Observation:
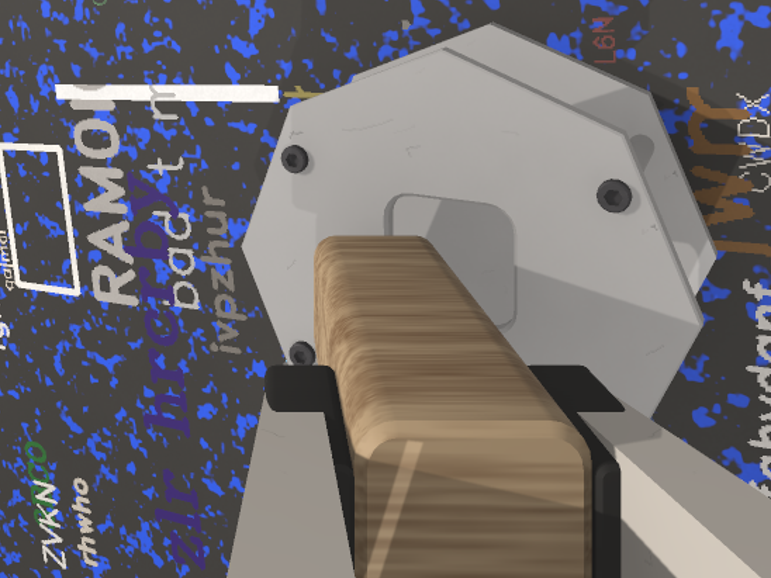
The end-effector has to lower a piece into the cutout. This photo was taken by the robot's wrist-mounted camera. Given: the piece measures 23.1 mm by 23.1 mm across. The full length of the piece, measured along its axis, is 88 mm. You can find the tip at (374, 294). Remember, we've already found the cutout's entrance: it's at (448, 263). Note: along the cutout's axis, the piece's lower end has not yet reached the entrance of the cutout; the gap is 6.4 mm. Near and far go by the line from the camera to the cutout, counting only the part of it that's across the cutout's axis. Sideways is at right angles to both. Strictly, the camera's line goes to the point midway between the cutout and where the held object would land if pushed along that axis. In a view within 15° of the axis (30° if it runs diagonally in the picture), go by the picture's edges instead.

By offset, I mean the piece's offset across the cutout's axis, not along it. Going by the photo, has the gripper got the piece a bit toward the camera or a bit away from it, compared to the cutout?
A bit away from the camera, 12.4 mm.
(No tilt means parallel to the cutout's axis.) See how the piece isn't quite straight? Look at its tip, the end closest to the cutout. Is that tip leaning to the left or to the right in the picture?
Left
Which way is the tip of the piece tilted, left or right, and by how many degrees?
Left, 15.8 degrees
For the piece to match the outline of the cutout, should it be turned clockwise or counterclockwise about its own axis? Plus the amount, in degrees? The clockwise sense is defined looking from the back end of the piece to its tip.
0.0 degrees
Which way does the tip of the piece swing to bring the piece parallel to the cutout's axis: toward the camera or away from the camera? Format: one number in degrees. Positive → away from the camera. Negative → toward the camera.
-26.3
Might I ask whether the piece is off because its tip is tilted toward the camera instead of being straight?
No
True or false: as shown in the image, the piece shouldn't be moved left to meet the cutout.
True
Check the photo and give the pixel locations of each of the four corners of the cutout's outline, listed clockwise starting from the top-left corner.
(386, 194), (512, 210), (512, 336), (389, 312)
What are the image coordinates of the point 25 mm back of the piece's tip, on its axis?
(391, 336)
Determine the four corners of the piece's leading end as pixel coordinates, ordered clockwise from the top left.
(319, 240), (428, 240), (428, 349), (319, 349)
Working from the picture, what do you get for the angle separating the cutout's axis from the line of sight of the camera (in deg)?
29.0
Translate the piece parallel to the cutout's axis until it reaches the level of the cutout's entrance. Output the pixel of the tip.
(386, 282)
